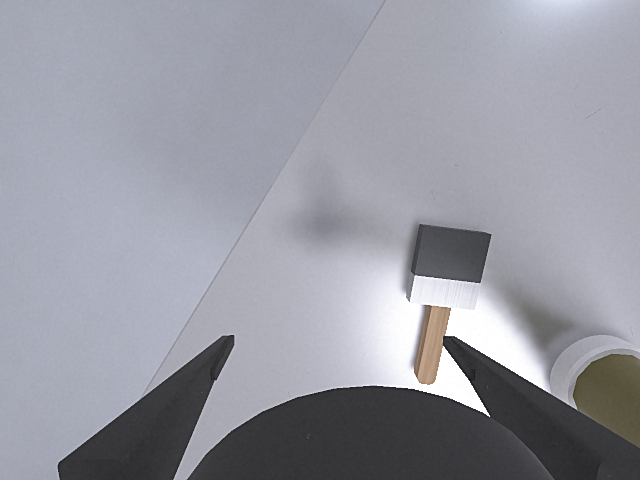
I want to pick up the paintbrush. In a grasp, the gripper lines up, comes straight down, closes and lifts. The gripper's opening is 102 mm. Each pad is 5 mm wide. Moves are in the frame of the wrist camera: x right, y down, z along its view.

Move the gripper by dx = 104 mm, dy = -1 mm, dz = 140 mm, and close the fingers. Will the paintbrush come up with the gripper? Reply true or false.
true

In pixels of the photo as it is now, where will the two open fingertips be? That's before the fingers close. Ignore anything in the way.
(386, 291) and (496, 291)

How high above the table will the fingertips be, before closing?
5 mm
